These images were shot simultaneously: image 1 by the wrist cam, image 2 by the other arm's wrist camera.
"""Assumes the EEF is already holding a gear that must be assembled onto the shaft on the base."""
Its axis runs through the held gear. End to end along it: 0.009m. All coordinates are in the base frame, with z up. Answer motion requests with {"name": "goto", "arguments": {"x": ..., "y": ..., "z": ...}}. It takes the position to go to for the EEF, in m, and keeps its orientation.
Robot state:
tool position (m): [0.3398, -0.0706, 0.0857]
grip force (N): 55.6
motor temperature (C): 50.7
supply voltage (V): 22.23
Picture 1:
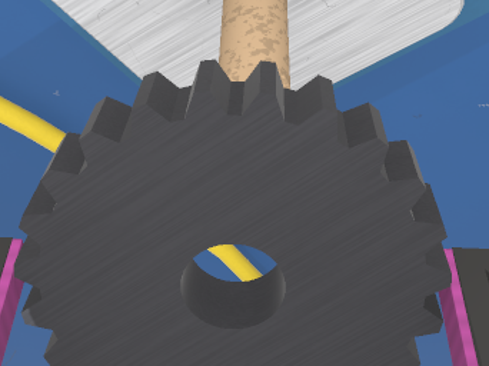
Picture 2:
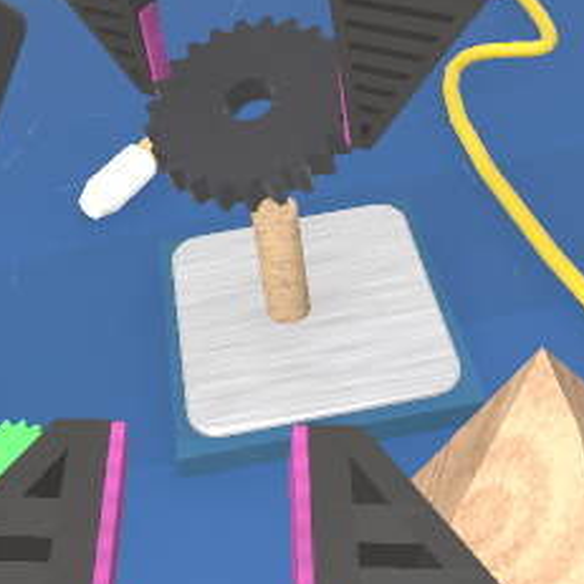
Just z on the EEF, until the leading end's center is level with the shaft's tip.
{"name": "goto", "arguments": {"x": 0.3398, "y": -0.0706, "z": 0.0522}}
